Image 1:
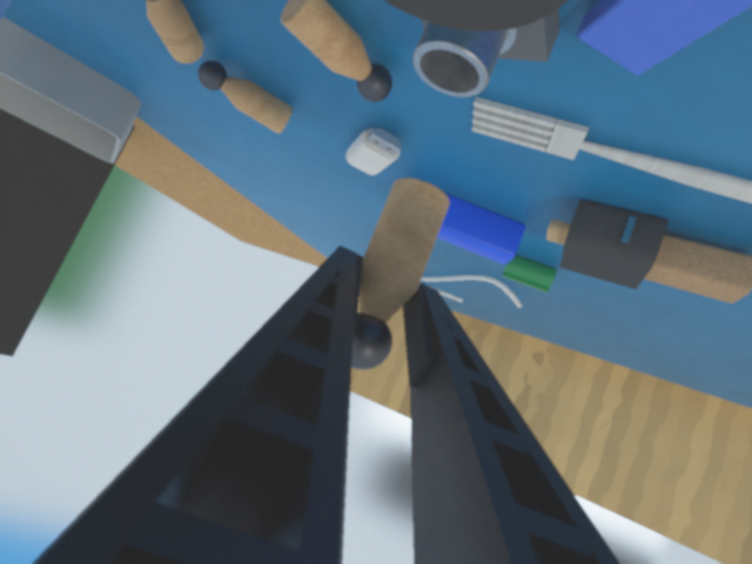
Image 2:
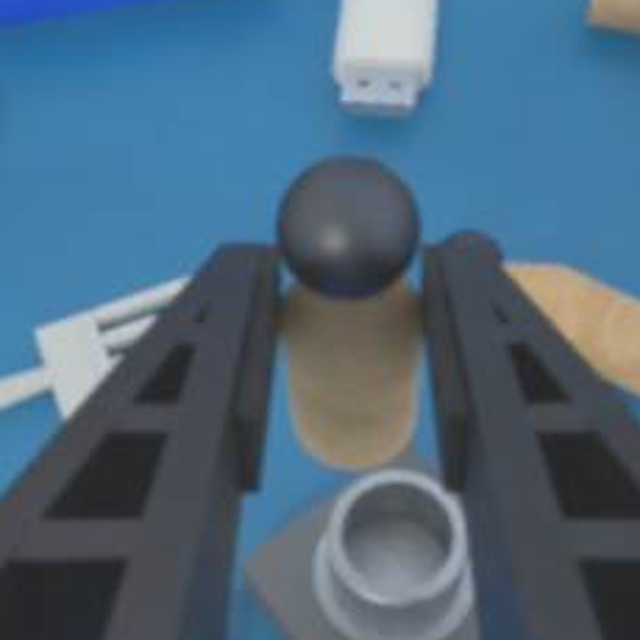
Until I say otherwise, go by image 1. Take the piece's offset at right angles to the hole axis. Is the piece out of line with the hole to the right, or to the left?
right
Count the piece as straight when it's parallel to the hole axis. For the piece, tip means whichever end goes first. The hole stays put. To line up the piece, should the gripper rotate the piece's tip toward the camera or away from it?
Rotate the tip 3° toward the camera.
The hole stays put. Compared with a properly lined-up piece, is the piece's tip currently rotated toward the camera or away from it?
The tip is rotated 3° away from the camera.
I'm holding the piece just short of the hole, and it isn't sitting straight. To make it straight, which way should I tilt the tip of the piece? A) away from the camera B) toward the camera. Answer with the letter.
B
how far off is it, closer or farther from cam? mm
farther, 3 mm
